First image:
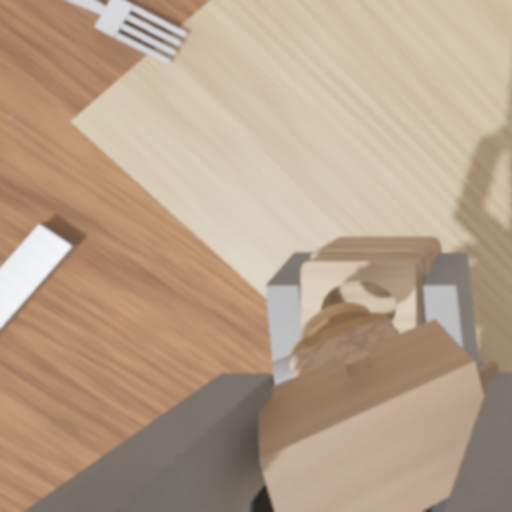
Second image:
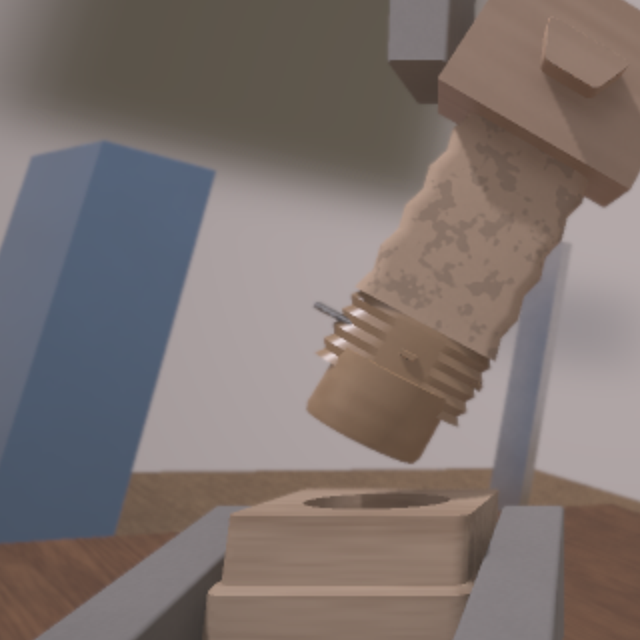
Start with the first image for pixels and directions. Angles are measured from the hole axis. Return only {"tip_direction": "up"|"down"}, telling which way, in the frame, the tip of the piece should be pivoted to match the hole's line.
{"tip_direction": "up"}
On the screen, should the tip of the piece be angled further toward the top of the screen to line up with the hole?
Yes
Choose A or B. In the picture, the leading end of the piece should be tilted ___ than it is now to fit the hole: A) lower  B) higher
B
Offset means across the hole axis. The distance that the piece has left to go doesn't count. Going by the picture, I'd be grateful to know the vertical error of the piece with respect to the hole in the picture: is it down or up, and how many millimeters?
Down, 2 mm
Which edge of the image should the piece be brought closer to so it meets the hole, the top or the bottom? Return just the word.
top
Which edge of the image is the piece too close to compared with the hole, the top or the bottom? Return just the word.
bottom
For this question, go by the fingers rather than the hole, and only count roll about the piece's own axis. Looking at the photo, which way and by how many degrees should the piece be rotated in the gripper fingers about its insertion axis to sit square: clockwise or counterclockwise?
clockwise, 15°
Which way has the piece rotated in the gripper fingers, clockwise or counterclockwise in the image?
Counterclockwise
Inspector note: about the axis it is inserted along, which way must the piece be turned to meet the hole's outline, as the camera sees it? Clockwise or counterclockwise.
clockwise
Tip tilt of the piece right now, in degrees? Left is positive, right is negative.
+27°
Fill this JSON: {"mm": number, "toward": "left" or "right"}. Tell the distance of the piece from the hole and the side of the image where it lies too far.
{"mm": 3, "toward": "left"}
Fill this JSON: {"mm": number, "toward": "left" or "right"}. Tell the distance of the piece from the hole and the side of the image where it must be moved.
{"mm": 3, "toward": "right"}
